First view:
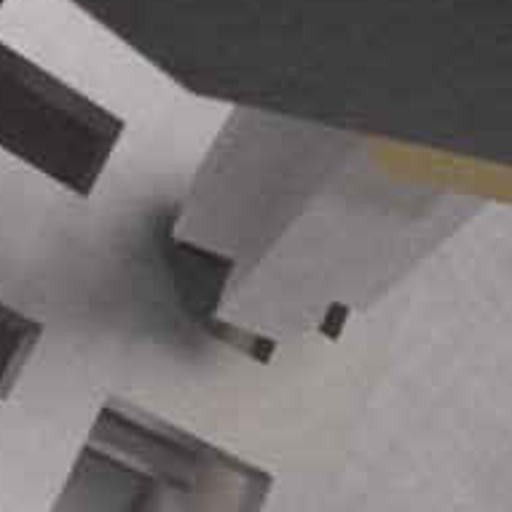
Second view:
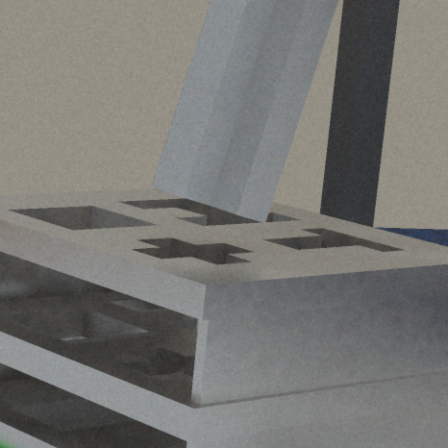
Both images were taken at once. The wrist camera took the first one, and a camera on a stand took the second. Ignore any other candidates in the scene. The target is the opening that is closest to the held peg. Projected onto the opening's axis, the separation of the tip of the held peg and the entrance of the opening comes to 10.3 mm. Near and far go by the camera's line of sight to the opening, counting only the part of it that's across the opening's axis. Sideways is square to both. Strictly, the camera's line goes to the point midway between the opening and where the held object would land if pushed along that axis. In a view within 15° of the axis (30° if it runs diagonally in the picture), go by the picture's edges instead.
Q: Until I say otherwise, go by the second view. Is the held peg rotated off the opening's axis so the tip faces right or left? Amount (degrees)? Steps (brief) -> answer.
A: Tip at [207, 204]
30 mm back along its center line: [249, 76]
If it were straight, that would be at [220, 70]
The difference has a component of 29.3 px right
At about 4.49 px/mm, that's 29.3 / 4.49 = 6.5 mm
Its rear end leans asin(6.5 / 30) = 13° that way, so its tip points left
Final answer: 13 degrees left
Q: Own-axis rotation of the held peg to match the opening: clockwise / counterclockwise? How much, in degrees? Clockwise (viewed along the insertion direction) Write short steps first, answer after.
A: Across its tip, its midline runs from [166, 189] to [251, 219]
Matched to the opening, that would run from [169, 190] to [248, 218]
So it's rolled about 4° counterclockwise
Final answer: 4 degrees clockwise
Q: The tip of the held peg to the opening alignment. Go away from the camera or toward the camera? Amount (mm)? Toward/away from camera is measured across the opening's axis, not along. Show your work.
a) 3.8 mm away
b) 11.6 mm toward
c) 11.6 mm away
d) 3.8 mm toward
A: The second view: tip at [207, 204], opening at [193, 250]
The first view: tip at [281, 243], opening at [272, 263]
Let g be the gap along the axis, d the offset away from the second view's camera, and s the offset to the right in the second view
s ≈ 2.1 mm
In the second view it looks 10.8 mm out along the axis: 0.98 g + 0.18 d = 10.8
In the first view it looks 2.0 mm out along the axis: 0.51 g - 0.86 d + 0.02 s = 2.0
Solving: g = 10.3 mm, d = 3.8 mm
Final answer: d
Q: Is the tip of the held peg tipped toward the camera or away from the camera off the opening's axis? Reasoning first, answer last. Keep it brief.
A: If it were straight, the held peg would be seen about 81° from end-on
It's seen about 89° from end-on
Its rear end leans 89 - 81 = 8° away from the camera, so its tip points toward the camera
Final answer: toward
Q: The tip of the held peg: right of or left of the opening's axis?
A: right
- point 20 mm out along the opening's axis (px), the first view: [346, 237]
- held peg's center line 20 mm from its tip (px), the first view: [328, 185]
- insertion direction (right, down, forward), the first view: [-0.65, 0.12, 0.75]
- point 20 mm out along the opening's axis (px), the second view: [201, 162]
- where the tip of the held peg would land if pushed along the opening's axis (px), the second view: [203, 248]
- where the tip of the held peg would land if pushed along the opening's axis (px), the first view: [245, 256]
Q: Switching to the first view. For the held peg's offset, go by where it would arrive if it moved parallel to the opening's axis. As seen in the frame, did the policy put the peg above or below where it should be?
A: Above
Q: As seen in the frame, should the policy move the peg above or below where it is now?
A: Below
